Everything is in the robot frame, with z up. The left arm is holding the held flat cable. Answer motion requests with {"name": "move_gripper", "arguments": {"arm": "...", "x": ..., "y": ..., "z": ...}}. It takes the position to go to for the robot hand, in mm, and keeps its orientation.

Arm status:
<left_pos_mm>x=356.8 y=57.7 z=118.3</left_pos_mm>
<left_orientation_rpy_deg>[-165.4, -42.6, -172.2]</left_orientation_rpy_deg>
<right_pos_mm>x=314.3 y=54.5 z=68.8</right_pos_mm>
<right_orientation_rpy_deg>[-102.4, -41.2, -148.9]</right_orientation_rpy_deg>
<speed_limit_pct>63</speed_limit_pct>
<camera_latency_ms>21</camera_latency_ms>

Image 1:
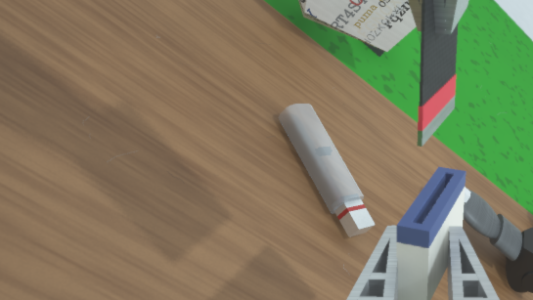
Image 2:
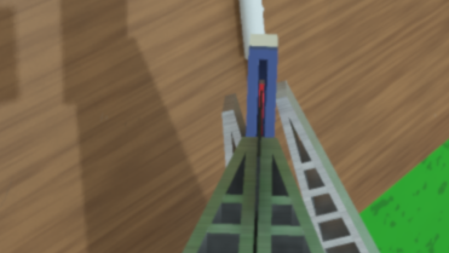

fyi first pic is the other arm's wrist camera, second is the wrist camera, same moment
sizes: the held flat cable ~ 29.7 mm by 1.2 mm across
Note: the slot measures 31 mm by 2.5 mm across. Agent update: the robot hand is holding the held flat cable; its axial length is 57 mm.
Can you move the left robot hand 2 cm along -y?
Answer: {"name": "move_gripper", "arguments": {"arm": "left", "x": 356.8, "y": 37.7, "z": 118.3}}
